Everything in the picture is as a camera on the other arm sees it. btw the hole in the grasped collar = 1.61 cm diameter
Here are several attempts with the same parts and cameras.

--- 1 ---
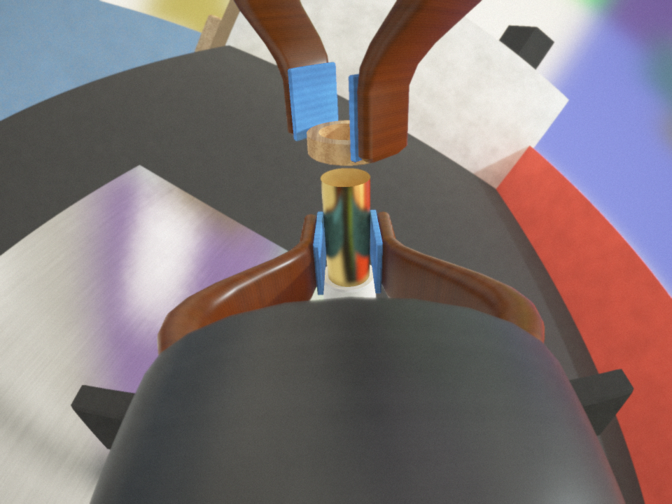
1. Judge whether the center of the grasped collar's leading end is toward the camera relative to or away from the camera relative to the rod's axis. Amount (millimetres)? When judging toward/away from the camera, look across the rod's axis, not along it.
away, 1.9 mm
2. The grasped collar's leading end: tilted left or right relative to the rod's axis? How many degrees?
left, 1 deg

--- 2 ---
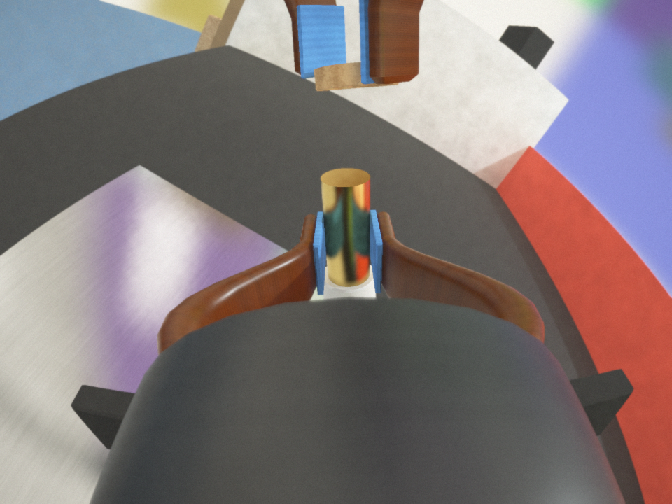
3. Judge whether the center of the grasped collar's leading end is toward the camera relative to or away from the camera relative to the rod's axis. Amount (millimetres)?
away, 3.9 mm
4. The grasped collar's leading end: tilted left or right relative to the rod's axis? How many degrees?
right, 3 deg

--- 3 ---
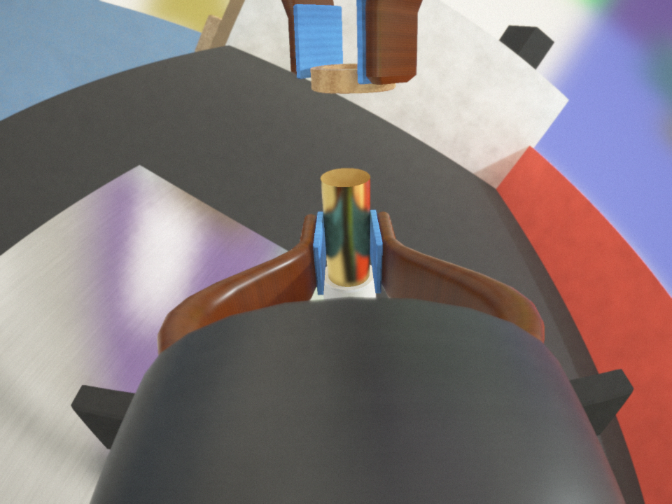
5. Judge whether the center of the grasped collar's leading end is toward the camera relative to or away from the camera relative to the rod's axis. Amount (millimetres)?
away, 2.9 mm
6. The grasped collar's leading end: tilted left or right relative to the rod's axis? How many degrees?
0 deg

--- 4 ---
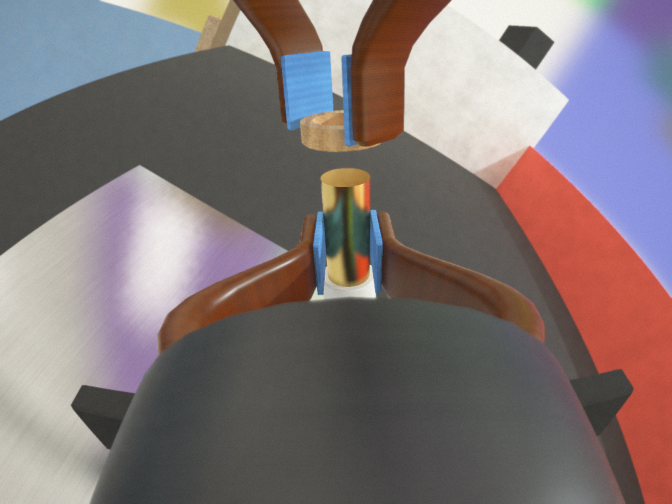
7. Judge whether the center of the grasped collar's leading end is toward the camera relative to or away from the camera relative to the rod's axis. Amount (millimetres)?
toward, 0.2 mm
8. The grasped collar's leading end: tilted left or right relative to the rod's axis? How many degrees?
0 deg

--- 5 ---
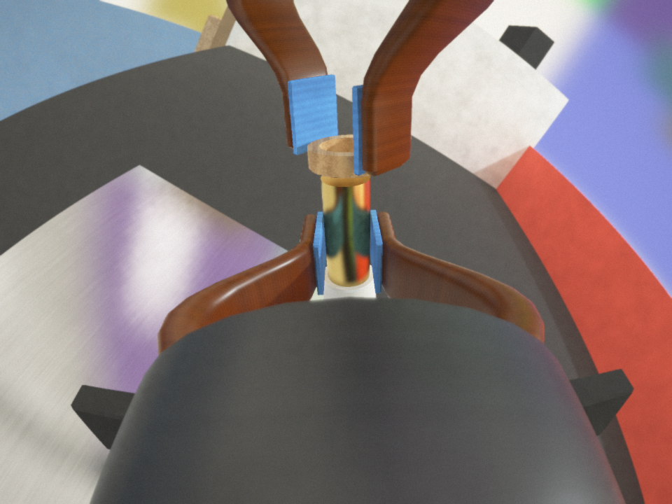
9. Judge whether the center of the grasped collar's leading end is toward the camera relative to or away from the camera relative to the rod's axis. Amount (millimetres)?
toward, 1.5 mm
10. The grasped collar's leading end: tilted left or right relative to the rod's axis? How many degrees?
0 deg

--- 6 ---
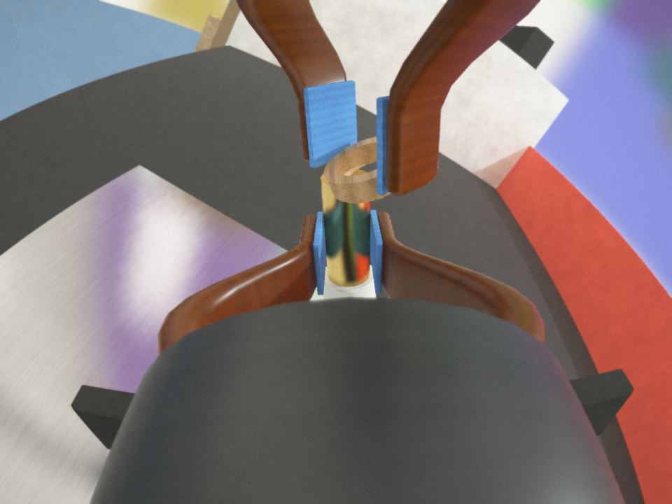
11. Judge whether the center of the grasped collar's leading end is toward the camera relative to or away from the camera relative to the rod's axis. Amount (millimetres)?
toward, 9.8 mm
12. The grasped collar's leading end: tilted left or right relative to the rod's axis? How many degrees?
right, 19 deg

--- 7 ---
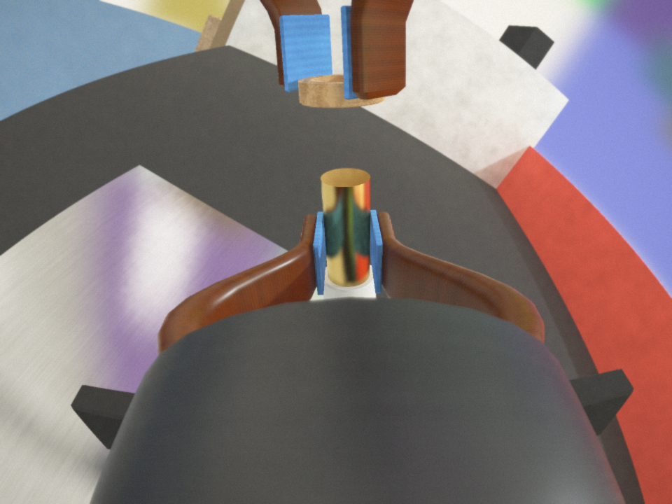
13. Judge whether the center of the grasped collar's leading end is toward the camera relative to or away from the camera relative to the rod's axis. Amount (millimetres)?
0.0 mm
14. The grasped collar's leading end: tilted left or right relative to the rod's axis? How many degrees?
0 deg
